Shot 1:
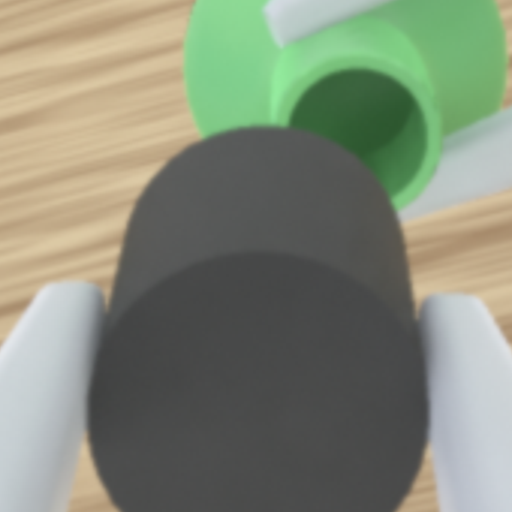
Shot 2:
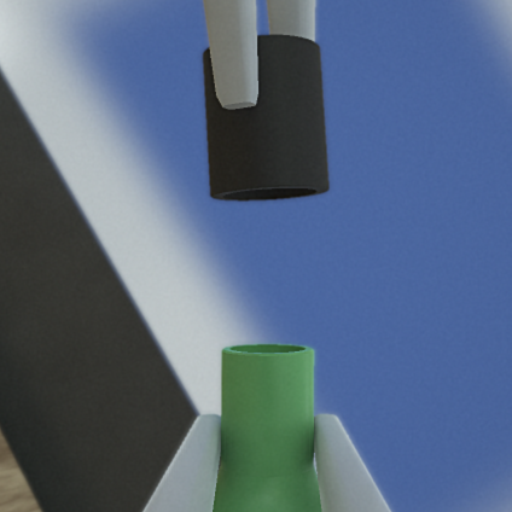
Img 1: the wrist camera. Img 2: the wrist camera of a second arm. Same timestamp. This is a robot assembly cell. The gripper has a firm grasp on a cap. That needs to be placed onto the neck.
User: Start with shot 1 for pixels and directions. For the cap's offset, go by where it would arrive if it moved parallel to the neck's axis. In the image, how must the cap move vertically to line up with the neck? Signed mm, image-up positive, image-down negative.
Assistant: +2.9 mm
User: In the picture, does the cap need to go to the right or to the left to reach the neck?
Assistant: It needs to go to the right.
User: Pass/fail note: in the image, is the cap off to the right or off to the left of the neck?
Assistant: Off to the left
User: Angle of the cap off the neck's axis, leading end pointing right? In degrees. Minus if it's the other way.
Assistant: 0
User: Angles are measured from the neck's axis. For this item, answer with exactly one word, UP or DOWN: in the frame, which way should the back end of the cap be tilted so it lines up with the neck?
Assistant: UP
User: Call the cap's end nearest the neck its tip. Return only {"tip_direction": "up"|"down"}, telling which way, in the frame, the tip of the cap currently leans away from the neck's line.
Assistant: {"tip_direction": "up"}
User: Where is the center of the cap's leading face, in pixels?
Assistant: [264, 261]
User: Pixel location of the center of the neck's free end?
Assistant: [357, 137]
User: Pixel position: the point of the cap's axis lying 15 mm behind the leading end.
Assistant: [261, 344]
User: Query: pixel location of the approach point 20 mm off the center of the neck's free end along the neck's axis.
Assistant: [366, 199]
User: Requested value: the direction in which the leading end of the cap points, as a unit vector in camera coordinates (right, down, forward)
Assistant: [-0.02, -0.13, 0.99]
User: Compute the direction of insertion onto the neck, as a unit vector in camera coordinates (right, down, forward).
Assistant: [-0.02, -0.06, 1.00]
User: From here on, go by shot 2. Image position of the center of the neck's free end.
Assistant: [267, 348]
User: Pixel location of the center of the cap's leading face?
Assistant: [270, 194]
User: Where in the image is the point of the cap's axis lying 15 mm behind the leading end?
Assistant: [265, 112]
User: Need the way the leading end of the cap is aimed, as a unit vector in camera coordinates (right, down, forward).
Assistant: [0.06, 1.00, -0.07]
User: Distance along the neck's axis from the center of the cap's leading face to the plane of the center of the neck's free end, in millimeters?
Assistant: 26.5 mm
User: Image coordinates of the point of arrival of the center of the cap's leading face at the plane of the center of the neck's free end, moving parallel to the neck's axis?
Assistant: [269, 342]
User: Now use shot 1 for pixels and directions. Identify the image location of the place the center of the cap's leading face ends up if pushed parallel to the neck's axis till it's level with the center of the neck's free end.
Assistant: [267, 170]
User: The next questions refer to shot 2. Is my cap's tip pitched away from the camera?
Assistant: No.
